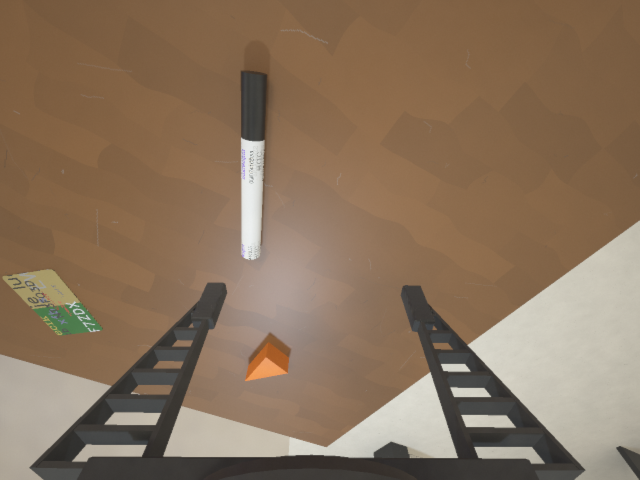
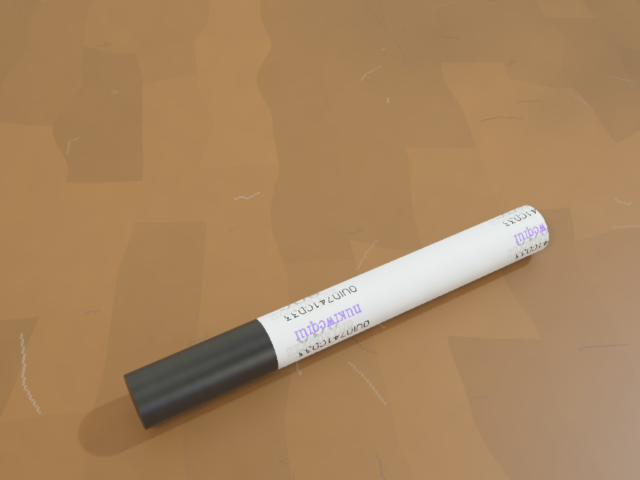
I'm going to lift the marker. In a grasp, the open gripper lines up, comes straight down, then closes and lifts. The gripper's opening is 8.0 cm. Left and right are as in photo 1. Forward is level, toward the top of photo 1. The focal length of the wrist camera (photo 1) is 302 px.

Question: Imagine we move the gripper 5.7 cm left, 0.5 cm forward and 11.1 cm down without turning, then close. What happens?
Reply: It's held firmly, and lifts cleanly.

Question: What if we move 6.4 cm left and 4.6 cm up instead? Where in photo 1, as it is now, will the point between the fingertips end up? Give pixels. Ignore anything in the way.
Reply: (118, 386)
